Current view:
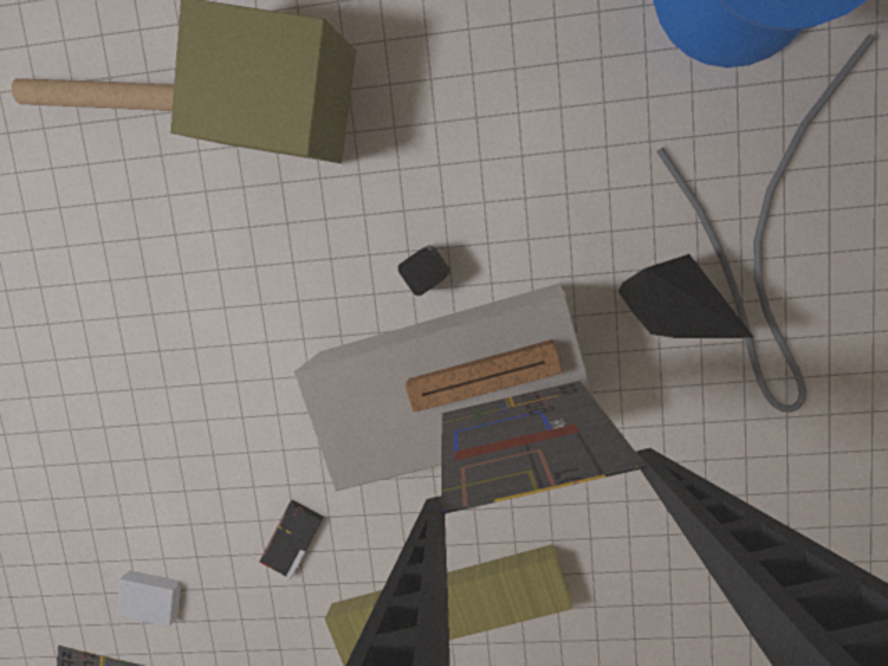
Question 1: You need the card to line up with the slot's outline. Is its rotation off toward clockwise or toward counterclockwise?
It's off toward clockwise.

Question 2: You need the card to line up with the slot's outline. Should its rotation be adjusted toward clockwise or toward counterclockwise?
It should be adjusted toward counterclockwise.

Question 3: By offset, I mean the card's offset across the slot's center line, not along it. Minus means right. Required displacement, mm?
12 mm

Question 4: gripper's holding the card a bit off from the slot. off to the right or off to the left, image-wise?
to the right

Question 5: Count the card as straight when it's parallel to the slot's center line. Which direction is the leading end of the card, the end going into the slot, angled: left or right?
left
